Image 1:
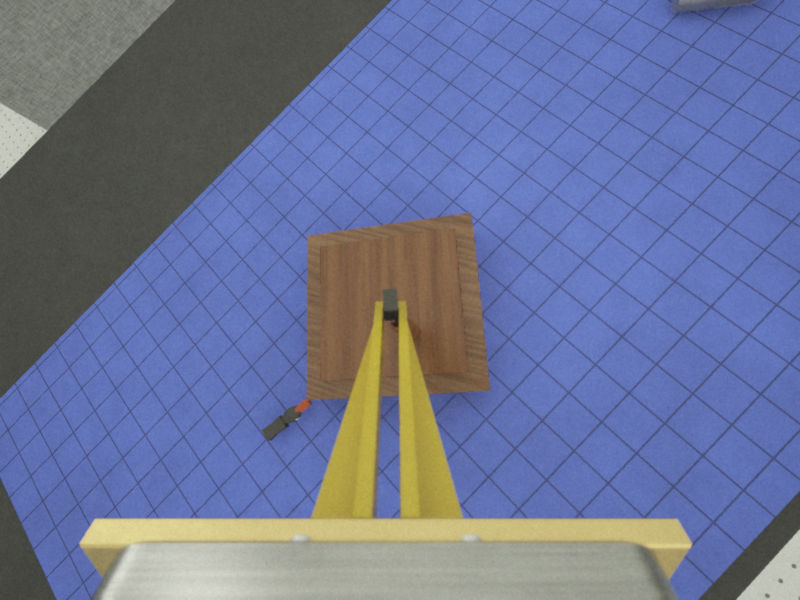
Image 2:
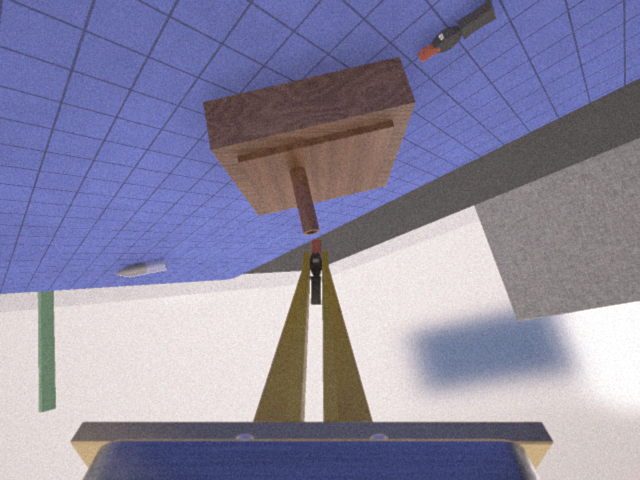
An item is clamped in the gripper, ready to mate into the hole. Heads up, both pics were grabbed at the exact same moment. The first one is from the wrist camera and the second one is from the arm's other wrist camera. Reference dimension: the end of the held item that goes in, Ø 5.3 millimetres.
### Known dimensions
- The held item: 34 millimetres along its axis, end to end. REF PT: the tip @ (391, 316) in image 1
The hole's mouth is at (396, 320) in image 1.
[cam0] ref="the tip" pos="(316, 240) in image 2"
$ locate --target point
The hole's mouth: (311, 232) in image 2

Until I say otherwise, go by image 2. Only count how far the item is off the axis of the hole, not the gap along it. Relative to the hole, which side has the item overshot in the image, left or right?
Right
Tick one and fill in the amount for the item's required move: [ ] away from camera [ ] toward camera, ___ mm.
Toward camera, 1.2 mm
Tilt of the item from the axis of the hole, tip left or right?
right
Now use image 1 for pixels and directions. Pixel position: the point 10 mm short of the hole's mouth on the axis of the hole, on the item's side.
(391, 316)
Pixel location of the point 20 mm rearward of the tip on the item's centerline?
(390, 307)
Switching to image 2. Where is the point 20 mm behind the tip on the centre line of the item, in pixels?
(316, 276)
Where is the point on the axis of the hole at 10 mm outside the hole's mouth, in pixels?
(315, 250)
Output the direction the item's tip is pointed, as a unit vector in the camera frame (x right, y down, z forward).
[0.00, -0.97, 0.26]
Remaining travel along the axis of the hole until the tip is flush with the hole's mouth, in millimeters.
4.4 mm
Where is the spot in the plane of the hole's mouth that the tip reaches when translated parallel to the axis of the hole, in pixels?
(314, 232)
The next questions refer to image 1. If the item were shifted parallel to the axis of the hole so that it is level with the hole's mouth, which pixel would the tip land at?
(393, 318)
